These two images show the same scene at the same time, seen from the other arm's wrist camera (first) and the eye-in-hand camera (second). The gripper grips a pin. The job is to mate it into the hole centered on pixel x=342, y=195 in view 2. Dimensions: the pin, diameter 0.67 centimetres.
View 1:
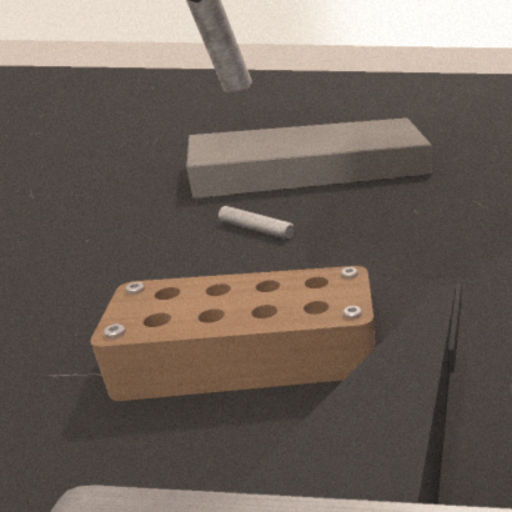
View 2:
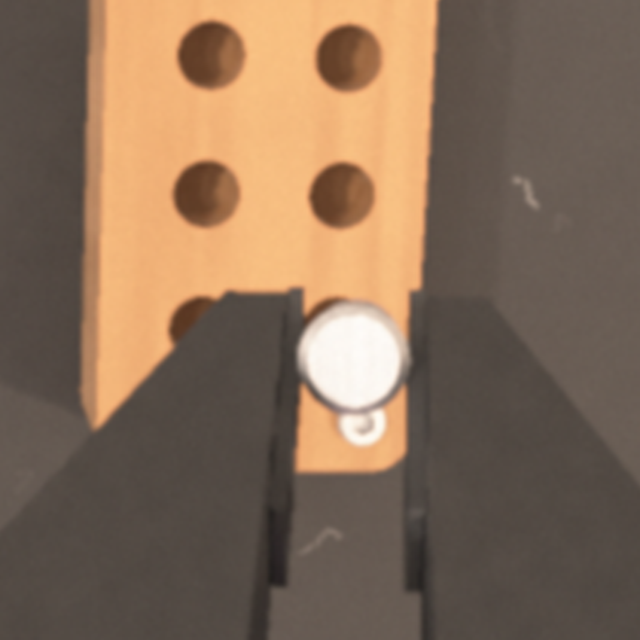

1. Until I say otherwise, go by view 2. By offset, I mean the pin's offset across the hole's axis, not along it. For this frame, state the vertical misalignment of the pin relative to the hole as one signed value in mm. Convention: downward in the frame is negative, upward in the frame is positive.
-2 mm
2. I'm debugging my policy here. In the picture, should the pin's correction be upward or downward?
Upward
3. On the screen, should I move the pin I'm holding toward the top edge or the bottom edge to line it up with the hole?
top
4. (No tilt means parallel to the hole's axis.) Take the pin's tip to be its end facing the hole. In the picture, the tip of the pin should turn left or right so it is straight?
left
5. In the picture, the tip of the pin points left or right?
right
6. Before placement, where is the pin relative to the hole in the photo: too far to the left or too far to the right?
It's too far to the left.
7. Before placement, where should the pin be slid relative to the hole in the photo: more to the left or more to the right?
It should be slid more to the right.
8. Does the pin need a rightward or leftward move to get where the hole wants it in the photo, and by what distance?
Rightward, 11 mm
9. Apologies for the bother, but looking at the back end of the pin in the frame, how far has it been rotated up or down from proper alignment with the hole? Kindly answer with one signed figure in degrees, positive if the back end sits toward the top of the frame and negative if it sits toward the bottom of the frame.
+11°
